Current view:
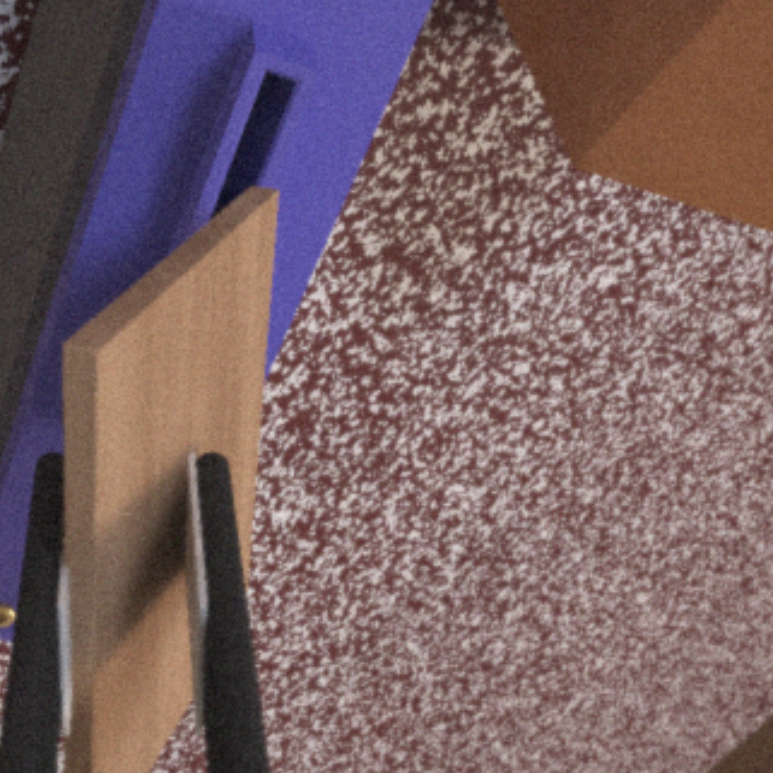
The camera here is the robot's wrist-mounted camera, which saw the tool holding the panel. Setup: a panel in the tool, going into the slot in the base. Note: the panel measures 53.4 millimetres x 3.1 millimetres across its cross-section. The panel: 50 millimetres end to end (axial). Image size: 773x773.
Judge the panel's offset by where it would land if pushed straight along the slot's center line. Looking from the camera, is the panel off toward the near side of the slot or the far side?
Far side
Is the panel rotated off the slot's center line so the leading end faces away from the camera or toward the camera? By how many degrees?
Away, 9°
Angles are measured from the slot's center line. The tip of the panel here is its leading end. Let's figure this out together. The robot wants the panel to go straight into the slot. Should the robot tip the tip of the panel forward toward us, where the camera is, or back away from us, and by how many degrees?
Forward toward us, 9 degrees.
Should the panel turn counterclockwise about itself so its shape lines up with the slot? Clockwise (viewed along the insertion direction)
No
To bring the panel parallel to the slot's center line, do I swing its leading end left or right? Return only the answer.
Left
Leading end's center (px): (249, 414)
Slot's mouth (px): (198, 291)
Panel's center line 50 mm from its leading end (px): (79, 633)
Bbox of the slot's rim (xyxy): [117, 72, 296, 471]
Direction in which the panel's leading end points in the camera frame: [0.37, -0.46, 0.81]
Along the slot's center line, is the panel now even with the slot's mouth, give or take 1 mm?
No
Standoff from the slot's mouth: 12.0 mm
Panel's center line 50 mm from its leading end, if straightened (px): (267, 715)
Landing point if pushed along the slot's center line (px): (246, 363)
